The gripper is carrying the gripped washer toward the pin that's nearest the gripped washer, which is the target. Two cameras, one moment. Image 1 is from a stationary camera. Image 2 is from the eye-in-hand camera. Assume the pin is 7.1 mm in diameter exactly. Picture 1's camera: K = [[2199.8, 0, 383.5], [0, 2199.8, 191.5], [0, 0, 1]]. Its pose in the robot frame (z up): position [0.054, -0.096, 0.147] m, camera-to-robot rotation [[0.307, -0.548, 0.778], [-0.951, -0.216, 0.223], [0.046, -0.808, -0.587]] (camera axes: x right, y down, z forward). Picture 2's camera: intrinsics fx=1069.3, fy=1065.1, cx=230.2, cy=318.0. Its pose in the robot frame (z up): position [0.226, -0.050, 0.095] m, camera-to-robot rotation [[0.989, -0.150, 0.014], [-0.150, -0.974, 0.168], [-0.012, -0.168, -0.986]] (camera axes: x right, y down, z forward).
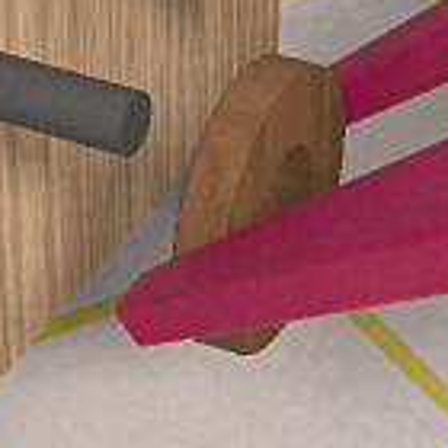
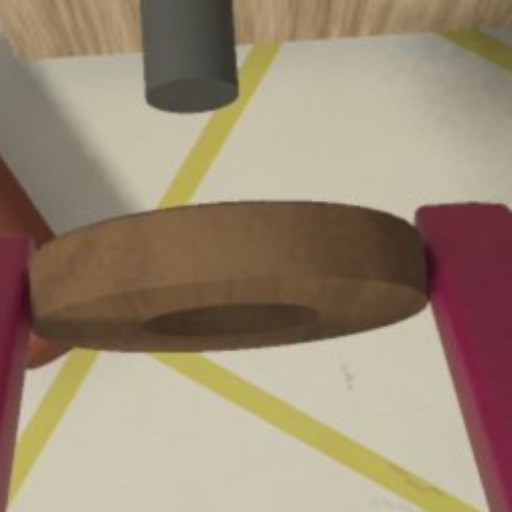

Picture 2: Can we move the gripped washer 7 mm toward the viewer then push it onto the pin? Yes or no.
Yes. It's already straight, so go ahead.
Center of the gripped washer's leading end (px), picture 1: [238, 198]
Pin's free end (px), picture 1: [135, 124]
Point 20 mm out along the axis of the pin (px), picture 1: [312, 174]
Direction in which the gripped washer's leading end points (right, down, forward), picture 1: [-0.92, -0.25, 0.29]
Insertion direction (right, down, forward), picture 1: [-0.92, -0.26, 0.29]
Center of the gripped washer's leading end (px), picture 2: [226, 256]
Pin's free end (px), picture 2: [192, 96]
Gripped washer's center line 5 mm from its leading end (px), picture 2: [230, 316]
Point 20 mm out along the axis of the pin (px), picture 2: [209, 357]
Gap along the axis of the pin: 11 mm
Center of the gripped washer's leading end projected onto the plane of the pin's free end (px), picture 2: [217, 126]
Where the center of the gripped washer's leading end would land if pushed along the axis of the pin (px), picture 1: [144, 170]
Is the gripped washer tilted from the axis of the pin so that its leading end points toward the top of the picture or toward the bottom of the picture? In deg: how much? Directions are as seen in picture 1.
1° down
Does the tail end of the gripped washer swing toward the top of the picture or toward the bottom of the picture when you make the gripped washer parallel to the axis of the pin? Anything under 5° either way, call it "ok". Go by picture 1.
ok
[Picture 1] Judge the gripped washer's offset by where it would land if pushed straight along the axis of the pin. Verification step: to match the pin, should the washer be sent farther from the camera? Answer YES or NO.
NO
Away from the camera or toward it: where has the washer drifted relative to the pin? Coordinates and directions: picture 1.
Away from it
